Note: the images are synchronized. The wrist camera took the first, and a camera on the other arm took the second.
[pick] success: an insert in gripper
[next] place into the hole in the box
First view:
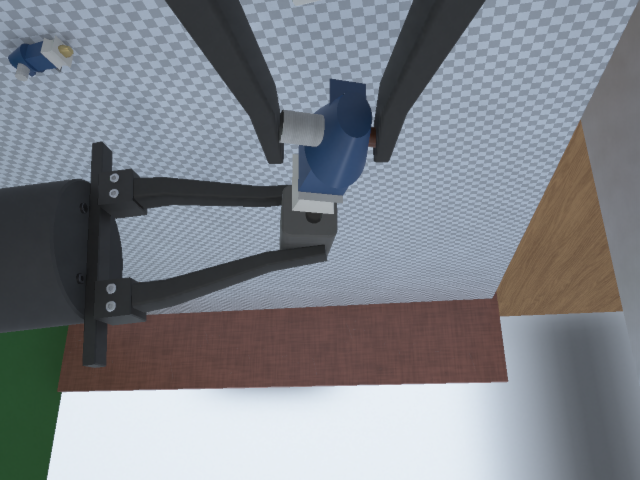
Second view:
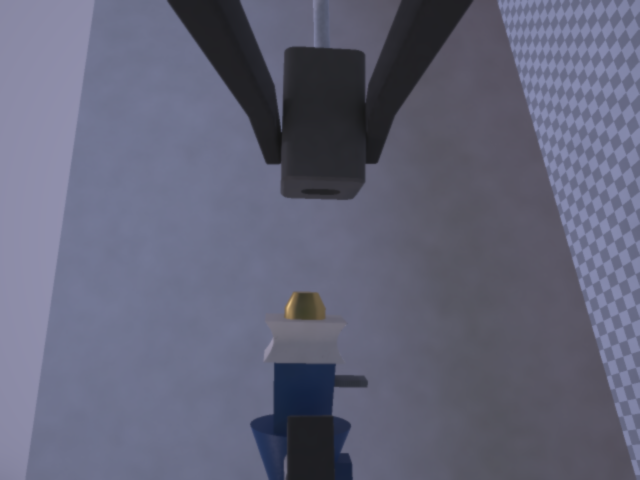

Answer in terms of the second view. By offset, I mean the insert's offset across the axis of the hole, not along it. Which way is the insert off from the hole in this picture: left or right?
left
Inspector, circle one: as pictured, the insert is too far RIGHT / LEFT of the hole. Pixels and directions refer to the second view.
Left
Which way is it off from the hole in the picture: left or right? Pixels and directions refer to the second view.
Left
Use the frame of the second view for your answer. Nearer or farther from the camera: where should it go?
farther
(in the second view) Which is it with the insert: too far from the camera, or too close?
Too close to the camera, 5.0 mm.
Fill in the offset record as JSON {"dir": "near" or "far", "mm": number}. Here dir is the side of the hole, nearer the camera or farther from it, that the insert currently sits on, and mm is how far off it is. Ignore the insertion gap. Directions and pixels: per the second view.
{"dir": "near", "mm": 5.0}
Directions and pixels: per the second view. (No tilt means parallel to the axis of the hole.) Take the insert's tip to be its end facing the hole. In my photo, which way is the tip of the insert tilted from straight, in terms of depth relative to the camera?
Toward the camera
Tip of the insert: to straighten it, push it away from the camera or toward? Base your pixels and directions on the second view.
Away
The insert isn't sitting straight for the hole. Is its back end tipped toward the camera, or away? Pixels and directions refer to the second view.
Away
